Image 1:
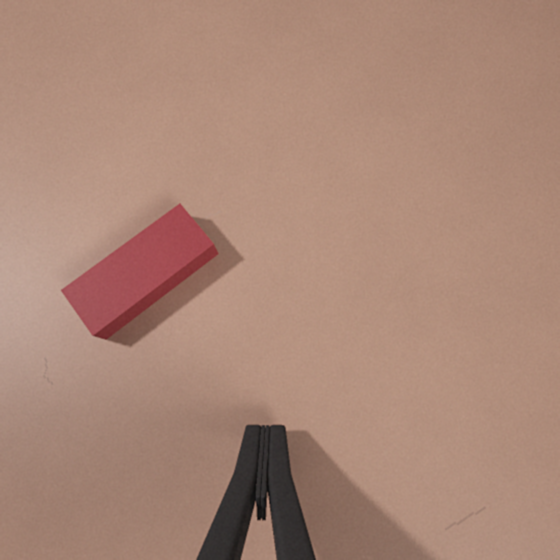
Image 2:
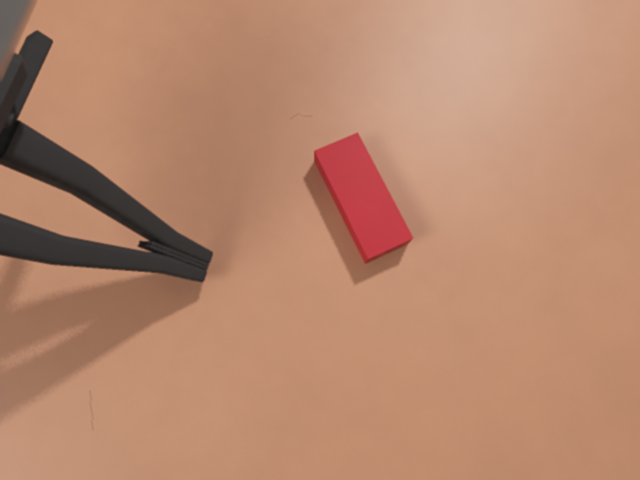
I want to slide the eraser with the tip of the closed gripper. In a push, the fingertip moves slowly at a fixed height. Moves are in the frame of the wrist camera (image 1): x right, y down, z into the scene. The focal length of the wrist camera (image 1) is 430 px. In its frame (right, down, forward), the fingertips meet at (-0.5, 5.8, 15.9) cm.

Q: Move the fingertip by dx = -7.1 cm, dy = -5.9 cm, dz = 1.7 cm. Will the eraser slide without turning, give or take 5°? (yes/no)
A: no

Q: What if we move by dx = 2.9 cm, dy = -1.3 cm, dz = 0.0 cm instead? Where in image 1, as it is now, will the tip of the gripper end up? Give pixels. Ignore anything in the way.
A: (343, 401)

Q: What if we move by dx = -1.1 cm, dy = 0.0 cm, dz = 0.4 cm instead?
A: (237, 431)

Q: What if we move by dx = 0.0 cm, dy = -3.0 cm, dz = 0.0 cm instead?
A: (265, 354)
